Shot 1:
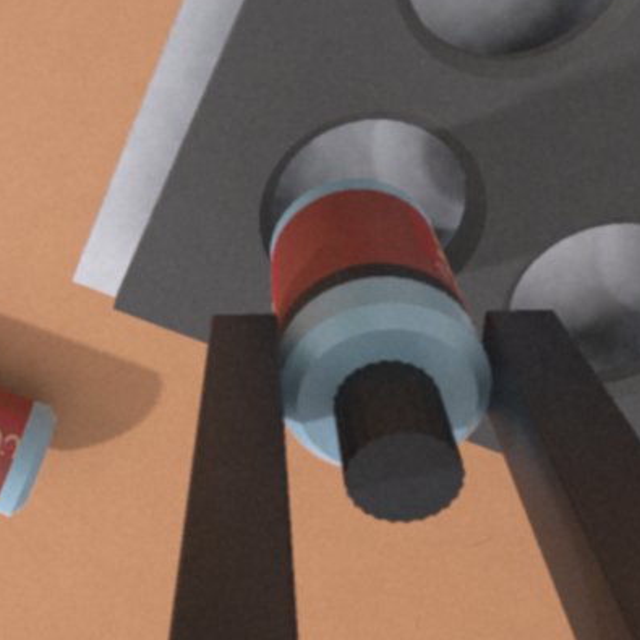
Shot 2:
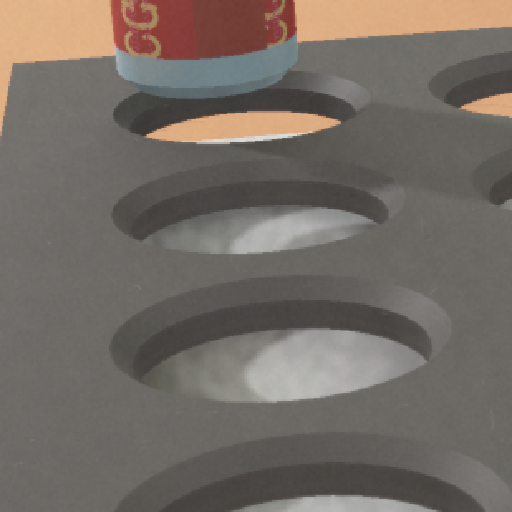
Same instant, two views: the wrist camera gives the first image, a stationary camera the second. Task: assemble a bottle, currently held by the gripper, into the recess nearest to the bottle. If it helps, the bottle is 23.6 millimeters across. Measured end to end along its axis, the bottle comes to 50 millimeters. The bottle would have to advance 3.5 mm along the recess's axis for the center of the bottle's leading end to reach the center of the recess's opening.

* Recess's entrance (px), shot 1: (371, 218)
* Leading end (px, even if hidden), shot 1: (349, 246)
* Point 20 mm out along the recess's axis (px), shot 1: (391, 285)
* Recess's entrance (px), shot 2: (242, 104)
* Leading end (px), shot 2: (208, 77)
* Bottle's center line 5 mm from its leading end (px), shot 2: (205, 40)
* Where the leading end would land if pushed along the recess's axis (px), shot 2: (211, 103)
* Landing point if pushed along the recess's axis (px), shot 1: (347, 235)
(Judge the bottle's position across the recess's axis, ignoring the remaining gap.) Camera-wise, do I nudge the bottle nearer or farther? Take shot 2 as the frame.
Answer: nearer
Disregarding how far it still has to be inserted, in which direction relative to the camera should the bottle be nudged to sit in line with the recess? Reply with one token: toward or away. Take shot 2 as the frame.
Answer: toward
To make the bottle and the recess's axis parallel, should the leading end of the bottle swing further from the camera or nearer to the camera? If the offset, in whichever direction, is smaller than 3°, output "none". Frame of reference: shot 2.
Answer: none
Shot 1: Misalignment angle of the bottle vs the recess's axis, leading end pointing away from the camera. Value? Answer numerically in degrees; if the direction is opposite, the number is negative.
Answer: 0
